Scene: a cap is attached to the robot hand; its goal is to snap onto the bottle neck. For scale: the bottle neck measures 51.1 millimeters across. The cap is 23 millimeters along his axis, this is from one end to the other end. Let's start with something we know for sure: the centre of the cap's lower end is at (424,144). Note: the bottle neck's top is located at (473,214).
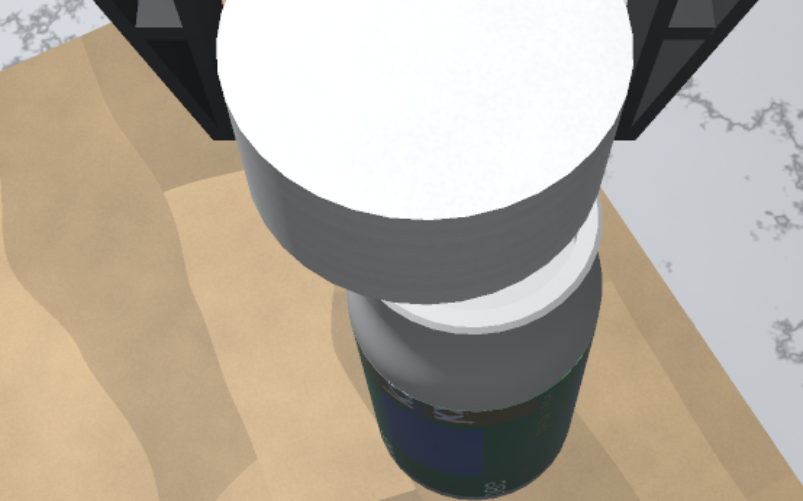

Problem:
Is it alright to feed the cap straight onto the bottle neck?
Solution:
Not yet. Swing the cap's upper end 3° to the left, pivoting on its lower end. Move the cap 8 mm to the right and 13 mm away from the viewer. Then slide it straight on.

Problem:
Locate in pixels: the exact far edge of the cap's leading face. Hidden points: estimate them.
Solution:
(420,1)

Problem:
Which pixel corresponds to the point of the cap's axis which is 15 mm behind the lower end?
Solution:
(424,80)

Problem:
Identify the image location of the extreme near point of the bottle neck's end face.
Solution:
(478,327)

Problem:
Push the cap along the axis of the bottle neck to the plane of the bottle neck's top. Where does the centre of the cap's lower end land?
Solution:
(434,274)
